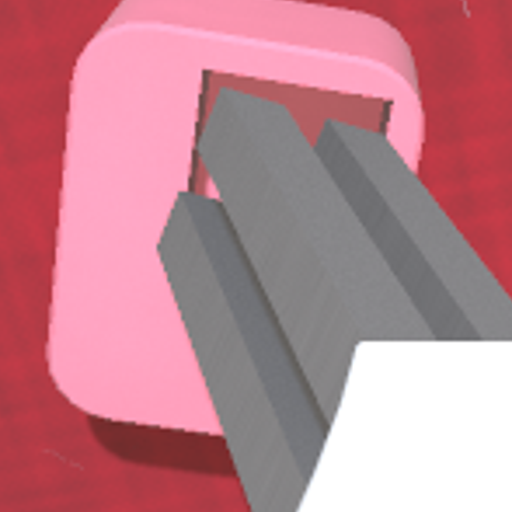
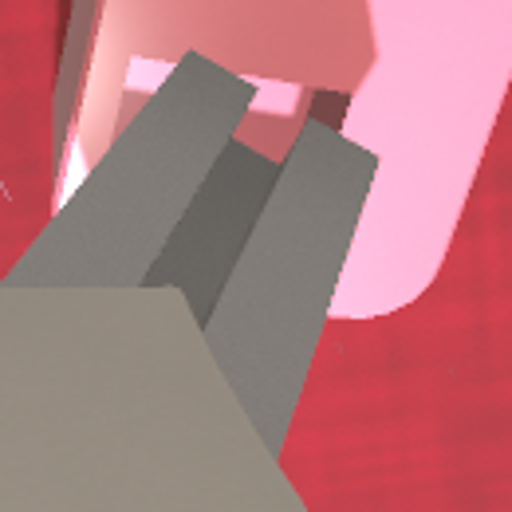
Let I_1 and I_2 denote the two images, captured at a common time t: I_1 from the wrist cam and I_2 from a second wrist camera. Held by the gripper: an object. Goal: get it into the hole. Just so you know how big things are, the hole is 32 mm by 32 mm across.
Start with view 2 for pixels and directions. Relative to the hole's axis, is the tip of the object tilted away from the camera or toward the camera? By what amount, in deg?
away, 12°
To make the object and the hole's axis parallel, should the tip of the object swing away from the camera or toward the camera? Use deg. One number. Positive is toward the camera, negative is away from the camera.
12
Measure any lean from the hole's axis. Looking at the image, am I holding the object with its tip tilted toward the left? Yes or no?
No
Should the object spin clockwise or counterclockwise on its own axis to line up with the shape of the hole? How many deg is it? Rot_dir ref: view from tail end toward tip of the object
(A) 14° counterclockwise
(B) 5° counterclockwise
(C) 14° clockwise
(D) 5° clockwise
A
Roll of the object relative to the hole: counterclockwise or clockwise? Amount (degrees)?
clockwise, 14°
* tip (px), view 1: (271, 190)
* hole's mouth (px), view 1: (284, 174)
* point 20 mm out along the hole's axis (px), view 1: (278, 217)
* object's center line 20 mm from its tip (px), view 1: (303, 249)
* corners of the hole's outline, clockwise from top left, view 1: (202, 68), (393, 100), (361, 273), (179, 245)
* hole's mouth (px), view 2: (215, 172)
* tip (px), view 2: (233, 188)
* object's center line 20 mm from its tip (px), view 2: (203, 242)
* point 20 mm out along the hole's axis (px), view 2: (229, 246)
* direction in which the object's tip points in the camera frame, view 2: [0.33, -0.34, 0.88]
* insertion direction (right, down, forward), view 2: [0.03, -0.49, 0.87]
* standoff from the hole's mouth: 6.0 mm
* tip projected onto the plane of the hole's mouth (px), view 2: (229, 167)
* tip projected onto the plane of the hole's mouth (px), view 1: (273, 178)
